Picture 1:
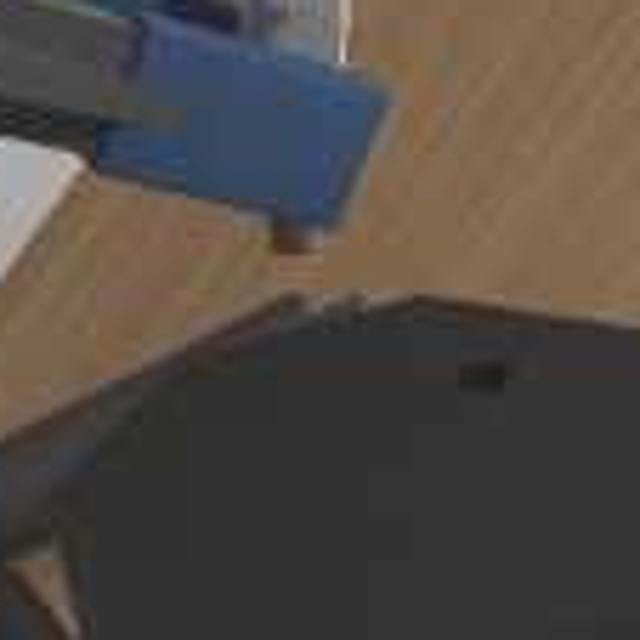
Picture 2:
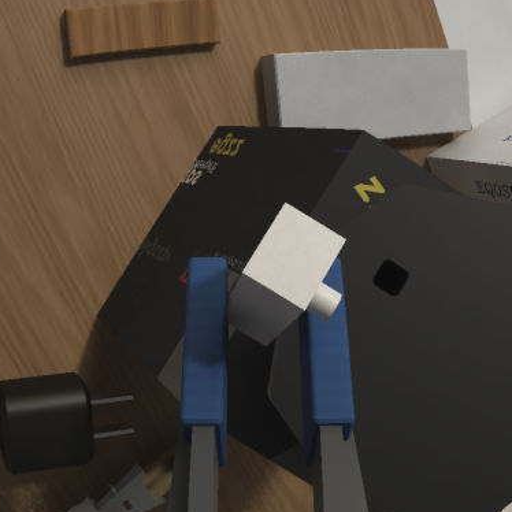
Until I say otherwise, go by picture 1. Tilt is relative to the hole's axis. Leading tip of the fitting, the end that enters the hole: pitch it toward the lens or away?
Toward the lens
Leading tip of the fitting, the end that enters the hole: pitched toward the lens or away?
Away
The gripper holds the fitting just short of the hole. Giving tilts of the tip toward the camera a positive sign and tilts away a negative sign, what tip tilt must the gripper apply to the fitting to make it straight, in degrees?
+3°
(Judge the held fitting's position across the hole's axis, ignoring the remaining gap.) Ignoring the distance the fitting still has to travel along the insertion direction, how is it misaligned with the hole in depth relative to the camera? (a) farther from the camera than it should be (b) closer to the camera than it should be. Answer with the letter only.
a
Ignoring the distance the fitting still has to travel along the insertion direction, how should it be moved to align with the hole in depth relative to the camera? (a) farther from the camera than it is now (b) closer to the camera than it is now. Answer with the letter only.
b
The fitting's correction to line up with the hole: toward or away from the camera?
Toward
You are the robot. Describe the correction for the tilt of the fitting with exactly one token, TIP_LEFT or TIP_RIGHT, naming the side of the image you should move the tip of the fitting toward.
TIP_RIGHT
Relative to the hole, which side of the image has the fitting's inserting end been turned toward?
Left
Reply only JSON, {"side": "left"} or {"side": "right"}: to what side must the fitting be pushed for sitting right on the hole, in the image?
{"side": "right"}
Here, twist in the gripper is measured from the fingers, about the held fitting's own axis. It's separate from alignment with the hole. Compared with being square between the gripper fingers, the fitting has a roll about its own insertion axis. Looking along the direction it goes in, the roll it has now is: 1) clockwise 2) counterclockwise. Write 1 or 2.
1
